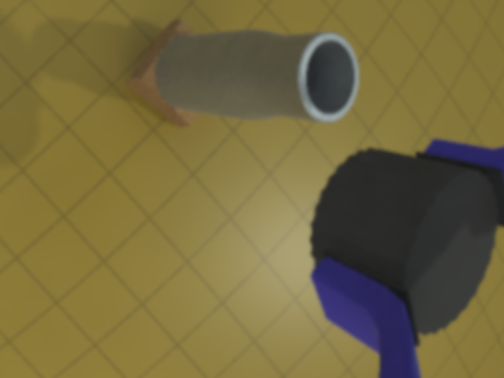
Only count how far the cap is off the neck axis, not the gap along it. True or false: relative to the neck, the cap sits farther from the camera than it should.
False
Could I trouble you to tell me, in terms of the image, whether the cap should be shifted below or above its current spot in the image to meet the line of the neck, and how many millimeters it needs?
Above, 29.7 mm
